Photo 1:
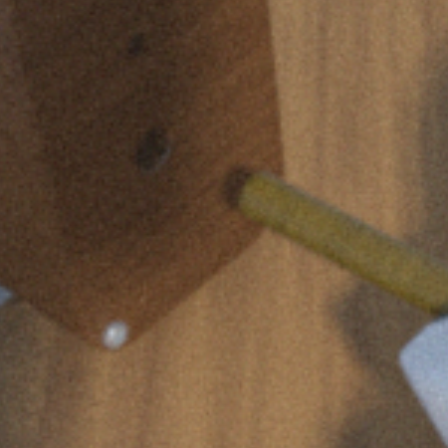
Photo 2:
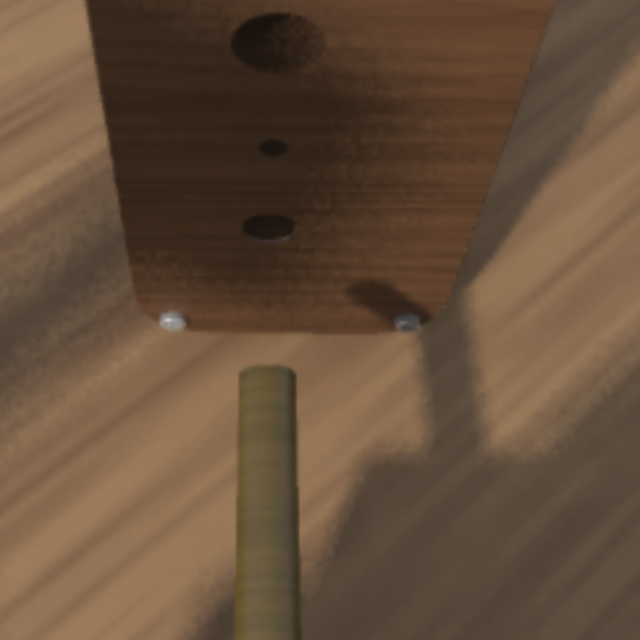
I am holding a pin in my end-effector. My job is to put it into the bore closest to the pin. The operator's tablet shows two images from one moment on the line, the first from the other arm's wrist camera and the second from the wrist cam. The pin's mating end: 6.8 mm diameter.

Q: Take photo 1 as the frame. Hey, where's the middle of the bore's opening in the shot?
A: (153, 149)
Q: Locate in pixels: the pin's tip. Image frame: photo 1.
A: (256, 194)
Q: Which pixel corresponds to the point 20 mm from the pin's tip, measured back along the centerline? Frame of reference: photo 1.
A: (368, 252)
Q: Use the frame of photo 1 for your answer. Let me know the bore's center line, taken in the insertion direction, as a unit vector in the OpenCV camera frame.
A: [-0.75, -0.36, 0.56]
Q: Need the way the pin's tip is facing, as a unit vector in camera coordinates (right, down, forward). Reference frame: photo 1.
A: [-0.75, -0.35, 0.56]
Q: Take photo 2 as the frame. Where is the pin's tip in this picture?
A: (267, 375)
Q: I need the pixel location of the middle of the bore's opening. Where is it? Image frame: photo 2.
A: (268, 229)
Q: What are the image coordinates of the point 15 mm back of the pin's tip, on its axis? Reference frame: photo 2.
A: (267, 509)
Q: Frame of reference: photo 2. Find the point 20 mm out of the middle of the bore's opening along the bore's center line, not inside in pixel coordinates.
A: (268, 376)
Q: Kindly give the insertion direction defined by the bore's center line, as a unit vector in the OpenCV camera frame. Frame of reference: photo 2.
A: [0.00, -0.78, 0.62]
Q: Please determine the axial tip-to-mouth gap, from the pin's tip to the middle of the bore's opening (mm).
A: 20.9
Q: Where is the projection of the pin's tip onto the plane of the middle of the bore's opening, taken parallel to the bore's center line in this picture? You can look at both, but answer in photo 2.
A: (267, 219)
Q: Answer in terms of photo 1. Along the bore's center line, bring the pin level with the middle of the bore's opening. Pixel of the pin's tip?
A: (150, 138)
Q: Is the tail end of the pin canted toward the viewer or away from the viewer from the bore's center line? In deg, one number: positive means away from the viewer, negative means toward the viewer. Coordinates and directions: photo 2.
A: 0
